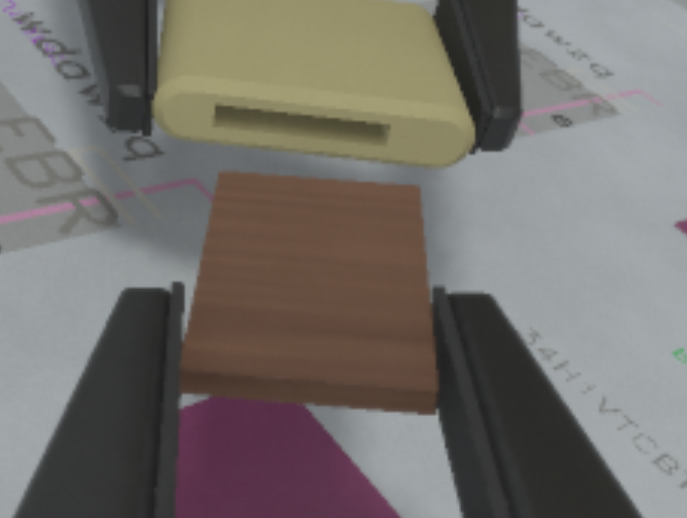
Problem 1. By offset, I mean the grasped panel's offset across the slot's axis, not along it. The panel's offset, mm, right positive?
1.3 mm
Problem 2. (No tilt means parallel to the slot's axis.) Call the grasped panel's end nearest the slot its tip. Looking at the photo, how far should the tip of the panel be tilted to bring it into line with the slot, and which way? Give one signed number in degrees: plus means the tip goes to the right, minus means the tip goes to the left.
-6°
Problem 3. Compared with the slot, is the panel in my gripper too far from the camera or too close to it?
It's too close to the camera.
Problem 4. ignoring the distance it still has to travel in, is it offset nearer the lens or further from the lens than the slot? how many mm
nearer the lens, 3.9 mm
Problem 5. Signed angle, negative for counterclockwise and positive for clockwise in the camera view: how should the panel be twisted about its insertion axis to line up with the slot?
6°
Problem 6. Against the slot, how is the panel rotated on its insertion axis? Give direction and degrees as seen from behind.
Anticlockwise 6°
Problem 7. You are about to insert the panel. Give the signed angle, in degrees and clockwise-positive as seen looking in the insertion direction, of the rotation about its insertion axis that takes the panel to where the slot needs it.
+6°
